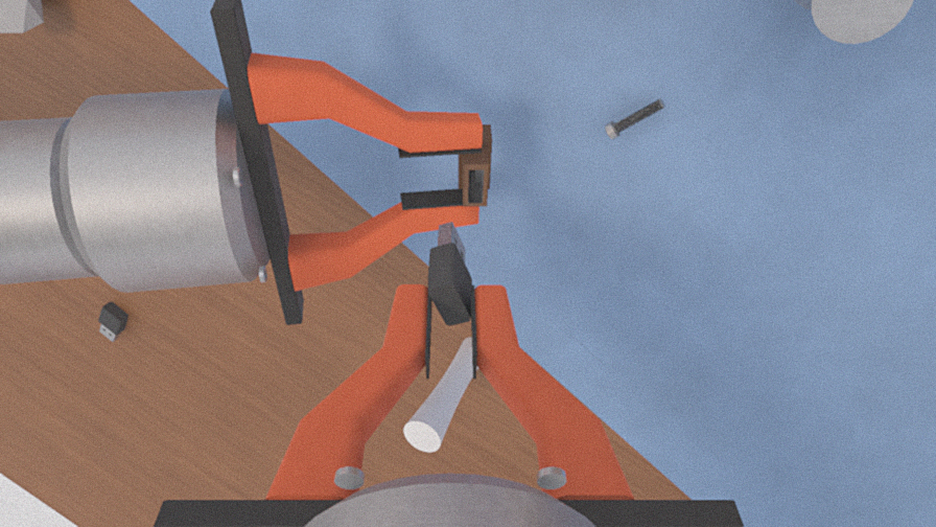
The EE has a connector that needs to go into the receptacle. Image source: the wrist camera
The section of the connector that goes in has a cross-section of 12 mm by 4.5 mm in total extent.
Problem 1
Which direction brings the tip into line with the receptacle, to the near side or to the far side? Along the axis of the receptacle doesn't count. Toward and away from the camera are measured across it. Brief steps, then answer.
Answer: Tip at (452, 237), receptacle at (475, 186)
Gap along the axis ≈ 13.3 mm
Pushed straight in, it lands at (452, 212)
Its miss has a component of 25.0 px to the far side
Scale that way ≈ 2.64 px/mm
Offset = 25.0 / 2.64 = 9.5 mm
So: near side
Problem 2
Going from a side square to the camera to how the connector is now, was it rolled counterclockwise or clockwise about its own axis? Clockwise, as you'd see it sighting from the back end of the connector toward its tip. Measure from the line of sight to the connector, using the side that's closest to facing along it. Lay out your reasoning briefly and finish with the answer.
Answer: Across its tip, its midline runs from (445, 239) to (459, 235)
Square to the camera, that would run from (445, 237) to (459, 237)
So it's rolled about 22° counterclockwise
So: counterclockwise
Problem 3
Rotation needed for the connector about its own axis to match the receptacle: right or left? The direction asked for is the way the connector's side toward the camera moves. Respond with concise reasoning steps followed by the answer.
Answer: Across its tip, its midline runs from (445, 239) to (459, 235)
Matched to the receptacle, that would run from (445, 237) to (459, 237)
So it's rolled about 21° left
So: right
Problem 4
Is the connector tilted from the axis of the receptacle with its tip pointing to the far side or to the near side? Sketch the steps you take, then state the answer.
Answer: If it were straight, the connector would be seen about 37° from end-on
It's seen about 40° from end-on
Its back end leans 40 - 37 = 3° to the far side, so its tip points to the near side
So: near side
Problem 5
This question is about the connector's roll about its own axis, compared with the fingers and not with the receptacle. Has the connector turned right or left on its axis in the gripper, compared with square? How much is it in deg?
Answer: left, 21°
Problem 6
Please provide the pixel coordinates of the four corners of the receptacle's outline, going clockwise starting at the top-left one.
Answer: (468, 169), (484, 169), (482, 203), (467, 203)
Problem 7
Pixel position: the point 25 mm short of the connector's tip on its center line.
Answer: (450, 295)
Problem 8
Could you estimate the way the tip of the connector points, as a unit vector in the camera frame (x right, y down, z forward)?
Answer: [0.01, -0.68, 0.73]
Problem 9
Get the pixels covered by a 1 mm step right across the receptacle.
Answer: 3.2
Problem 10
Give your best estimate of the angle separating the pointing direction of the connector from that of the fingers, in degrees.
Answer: 3°
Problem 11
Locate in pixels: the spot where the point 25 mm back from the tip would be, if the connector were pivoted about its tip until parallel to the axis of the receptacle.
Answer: (452, 292)
